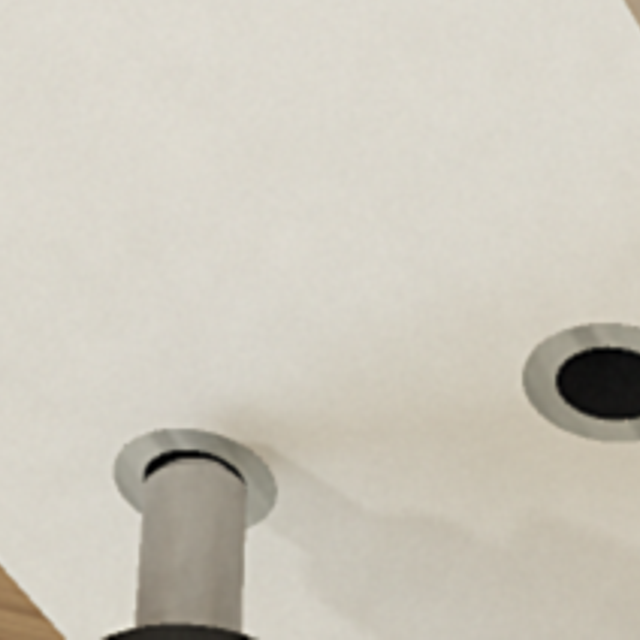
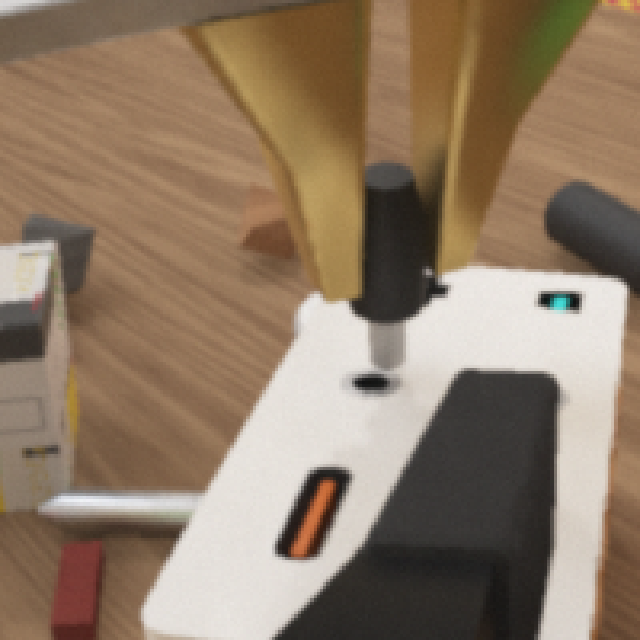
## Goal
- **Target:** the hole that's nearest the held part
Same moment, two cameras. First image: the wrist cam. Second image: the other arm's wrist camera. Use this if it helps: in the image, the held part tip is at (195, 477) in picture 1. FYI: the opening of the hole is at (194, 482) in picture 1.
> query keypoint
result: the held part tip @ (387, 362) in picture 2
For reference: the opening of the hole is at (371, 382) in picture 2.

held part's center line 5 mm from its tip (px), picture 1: (191, 564)
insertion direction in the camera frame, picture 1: [0.14, -0.58, 0.80]
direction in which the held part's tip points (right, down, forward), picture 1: [0.03, -0.68, 0.73]
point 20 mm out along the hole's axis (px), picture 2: (369, 256)
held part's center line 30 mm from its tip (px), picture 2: (386, 185)
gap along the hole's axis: 2 mm
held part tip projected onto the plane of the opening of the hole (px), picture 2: (387, 375)
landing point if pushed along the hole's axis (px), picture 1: (201, 444)
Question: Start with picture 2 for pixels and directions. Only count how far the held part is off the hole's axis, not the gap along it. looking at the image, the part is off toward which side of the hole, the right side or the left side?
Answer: the right side
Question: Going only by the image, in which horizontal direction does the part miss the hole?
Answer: Rightward
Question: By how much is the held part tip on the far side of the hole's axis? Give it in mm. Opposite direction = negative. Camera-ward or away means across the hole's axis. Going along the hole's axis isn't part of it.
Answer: 2
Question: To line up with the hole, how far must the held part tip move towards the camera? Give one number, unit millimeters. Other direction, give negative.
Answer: 2
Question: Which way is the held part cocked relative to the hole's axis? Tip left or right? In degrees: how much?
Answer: 0 degrees
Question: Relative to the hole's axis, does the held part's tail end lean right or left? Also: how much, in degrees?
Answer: 0 degrees
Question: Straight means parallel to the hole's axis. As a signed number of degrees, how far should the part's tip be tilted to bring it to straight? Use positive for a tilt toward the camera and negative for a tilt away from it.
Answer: +10°
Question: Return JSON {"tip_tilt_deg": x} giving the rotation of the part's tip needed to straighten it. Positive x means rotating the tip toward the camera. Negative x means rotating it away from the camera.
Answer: {"tip_tilt_deg": 10}
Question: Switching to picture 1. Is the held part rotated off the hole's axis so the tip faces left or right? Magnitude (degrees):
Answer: left, 7 degrees
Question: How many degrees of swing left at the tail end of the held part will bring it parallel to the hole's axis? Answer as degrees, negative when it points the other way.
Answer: 7
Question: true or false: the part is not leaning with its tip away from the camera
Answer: true
